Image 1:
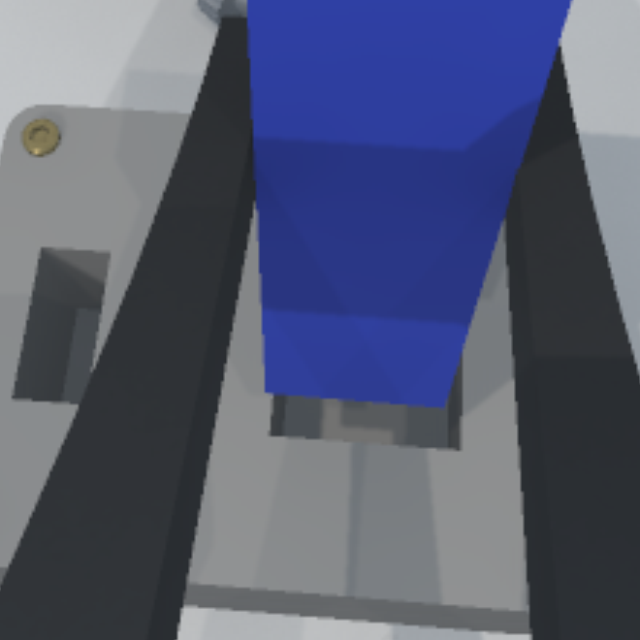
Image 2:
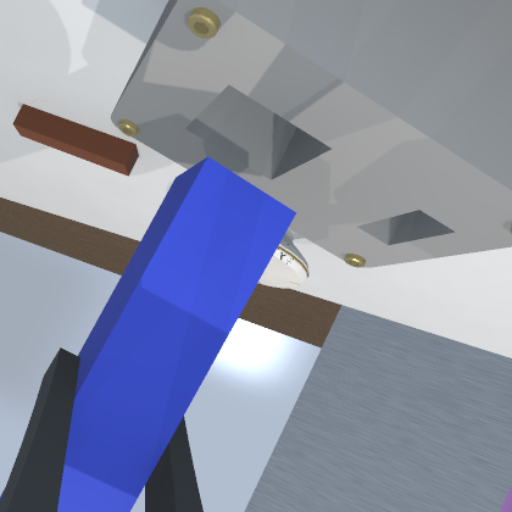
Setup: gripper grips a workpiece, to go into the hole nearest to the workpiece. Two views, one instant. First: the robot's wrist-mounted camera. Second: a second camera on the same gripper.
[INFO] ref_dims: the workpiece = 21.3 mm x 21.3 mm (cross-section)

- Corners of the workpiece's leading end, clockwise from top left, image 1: (282, 226), (448, 239), (444, 408), (265, 393)
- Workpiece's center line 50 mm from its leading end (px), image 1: (383, 121)
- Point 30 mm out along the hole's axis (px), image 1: (374, 276)
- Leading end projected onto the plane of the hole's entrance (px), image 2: (256, 142)
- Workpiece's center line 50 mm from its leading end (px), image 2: (119, 396)
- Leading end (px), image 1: (360, 313)
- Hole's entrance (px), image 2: (252, 137)
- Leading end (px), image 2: (231, 193)
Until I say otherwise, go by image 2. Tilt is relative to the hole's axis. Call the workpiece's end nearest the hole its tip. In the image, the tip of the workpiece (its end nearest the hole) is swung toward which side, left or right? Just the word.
right
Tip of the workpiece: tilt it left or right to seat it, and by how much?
Left by 3°
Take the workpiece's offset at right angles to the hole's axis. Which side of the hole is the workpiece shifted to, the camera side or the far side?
The far side, 1 mm.
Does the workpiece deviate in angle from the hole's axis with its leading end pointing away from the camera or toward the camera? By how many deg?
Toward, 4°
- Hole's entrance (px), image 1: (370, 346)
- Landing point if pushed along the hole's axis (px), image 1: (359, 340)
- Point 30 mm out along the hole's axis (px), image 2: (191, 261)
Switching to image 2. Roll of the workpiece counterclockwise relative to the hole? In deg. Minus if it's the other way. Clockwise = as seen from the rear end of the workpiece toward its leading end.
0
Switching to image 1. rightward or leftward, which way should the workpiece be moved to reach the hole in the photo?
rightward
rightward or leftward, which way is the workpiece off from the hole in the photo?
leftward
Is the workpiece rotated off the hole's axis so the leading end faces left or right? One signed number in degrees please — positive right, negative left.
-2
